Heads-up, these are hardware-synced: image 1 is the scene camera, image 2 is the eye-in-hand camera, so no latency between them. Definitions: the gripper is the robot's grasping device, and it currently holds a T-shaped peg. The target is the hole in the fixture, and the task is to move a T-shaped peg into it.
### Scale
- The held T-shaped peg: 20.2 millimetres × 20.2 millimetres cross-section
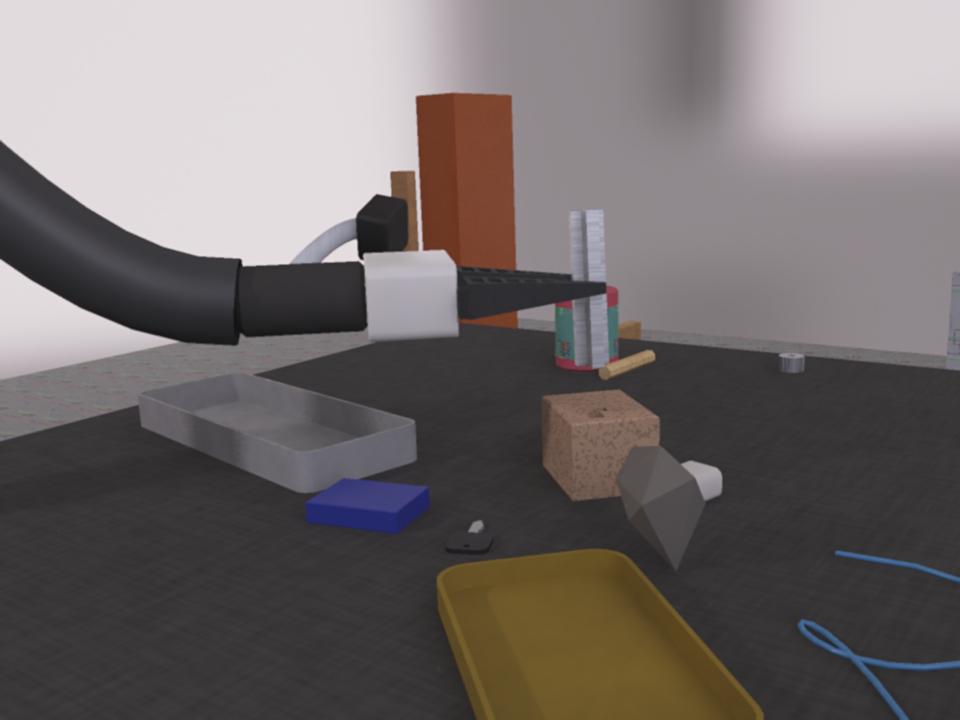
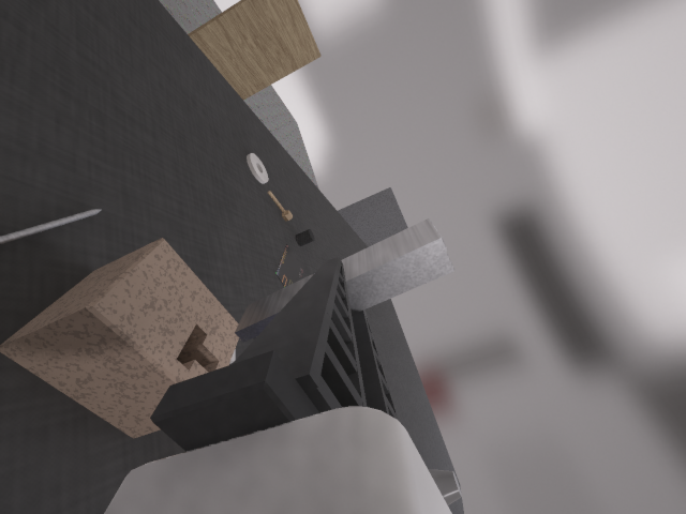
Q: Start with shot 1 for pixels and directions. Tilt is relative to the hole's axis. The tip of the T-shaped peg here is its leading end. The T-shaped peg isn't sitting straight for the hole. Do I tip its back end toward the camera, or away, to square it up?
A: Toward
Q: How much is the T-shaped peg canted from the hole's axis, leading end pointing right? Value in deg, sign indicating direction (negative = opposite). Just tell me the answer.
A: 1.7
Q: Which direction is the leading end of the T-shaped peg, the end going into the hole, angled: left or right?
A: right
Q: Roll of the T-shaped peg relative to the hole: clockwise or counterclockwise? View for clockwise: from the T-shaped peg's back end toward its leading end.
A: Clockwise
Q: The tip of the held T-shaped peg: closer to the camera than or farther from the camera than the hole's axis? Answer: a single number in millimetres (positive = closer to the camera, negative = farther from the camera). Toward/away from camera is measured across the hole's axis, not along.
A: -0.6
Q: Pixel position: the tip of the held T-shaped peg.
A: (594, 366)
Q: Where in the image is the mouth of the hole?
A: (592, 413)
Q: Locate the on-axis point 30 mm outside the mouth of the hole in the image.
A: (592, 366)
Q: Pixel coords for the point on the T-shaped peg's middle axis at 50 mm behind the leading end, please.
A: (591, 285)
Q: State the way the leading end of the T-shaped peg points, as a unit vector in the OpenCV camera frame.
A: [0.06, 0.99, 0.14]
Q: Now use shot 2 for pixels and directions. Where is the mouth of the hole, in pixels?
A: (202, 354)
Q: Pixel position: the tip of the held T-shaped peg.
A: (253, 332)
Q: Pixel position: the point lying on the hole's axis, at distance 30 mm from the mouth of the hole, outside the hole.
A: (253, 335)
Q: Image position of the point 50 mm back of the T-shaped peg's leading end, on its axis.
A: (344, 291)
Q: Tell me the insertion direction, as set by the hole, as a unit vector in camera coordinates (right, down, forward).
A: [-0.91, 0.37, 0.20]
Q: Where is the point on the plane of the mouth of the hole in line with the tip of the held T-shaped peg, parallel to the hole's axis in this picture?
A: (203, 352)
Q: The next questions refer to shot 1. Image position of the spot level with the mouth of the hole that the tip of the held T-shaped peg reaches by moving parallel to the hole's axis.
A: (595, 412)
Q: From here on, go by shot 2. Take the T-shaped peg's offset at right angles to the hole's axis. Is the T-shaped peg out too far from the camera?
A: Yes
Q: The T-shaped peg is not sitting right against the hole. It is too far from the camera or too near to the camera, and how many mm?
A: Too far from the camera, by 1.3 mm.
